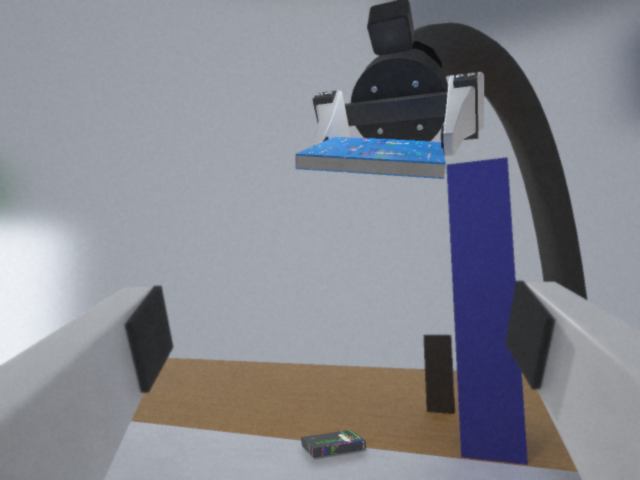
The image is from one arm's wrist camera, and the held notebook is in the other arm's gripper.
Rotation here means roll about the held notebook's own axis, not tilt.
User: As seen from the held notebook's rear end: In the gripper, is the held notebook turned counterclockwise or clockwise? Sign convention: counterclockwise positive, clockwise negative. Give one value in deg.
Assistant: +8
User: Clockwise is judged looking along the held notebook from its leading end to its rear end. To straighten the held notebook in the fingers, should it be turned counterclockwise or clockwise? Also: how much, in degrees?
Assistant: counterclockwise, 8°
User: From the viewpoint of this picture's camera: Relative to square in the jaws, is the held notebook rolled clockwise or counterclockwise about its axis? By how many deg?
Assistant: clockwise, 8°
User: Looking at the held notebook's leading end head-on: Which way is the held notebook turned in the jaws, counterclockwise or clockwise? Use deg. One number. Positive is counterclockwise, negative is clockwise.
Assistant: -8
